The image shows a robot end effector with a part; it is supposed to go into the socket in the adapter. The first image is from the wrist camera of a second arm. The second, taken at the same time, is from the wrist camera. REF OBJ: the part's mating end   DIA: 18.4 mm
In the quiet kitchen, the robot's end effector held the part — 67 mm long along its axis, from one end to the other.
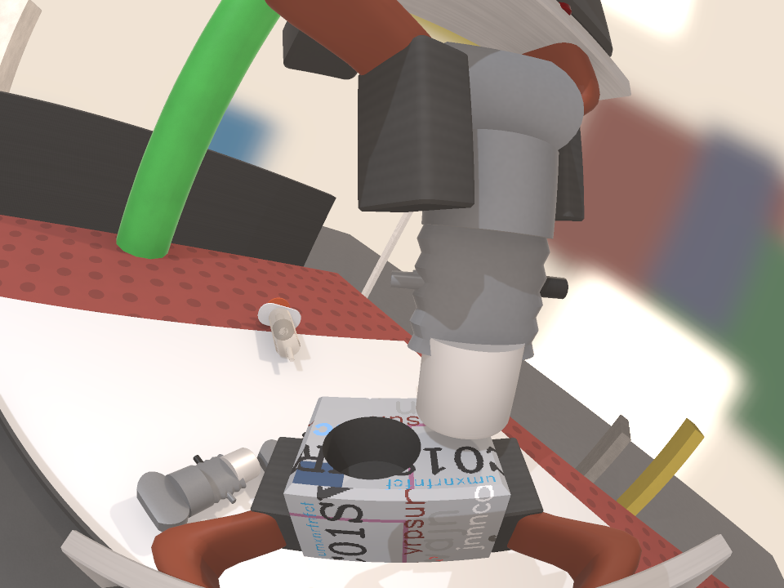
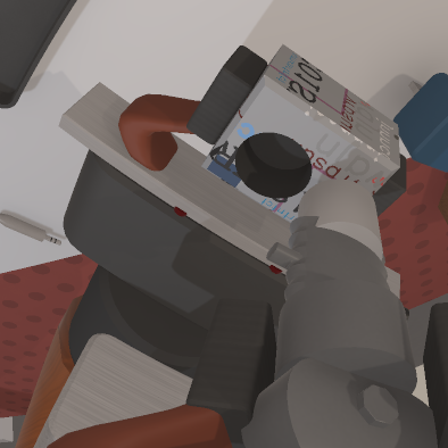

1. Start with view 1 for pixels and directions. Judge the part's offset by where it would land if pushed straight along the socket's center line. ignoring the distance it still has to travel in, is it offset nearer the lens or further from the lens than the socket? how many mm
further from the lens, 4.2 mm

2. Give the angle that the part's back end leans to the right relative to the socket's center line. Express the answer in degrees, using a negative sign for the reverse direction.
4

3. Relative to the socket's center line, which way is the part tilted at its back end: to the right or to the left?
right

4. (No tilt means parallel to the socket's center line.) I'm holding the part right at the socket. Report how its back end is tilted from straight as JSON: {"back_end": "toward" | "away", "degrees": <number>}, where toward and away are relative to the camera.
{"back_end": "away", "degrees": 5}

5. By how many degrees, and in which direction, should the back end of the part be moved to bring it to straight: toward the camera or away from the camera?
5°, toward the camera

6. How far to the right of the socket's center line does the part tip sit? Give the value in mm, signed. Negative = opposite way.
17.3

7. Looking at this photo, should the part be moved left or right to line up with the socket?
It should be moved left.
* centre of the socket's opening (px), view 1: (371, 444)
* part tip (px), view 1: (462, 414)
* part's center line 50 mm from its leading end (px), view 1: (493, 145)
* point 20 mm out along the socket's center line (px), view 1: (367, 353)
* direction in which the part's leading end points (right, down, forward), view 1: [-0.08, 0.98, 0.19]
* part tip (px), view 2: (337, 209)
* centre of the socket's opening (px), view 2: (273, 166)
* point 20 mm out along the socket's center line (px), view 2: (254, 218)
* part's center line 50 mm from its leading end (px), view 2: (346, 391)
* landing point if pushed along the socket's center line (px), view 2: (338, 196)
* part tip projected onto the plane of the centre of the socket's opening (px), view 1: (459, 434)

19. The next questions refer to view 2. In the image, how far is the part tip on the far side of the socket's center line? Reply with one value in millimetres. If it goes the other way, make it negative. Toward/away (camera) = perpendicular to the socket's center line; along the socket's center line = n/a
3.9

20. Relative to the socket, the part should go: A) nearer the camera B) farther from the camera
A
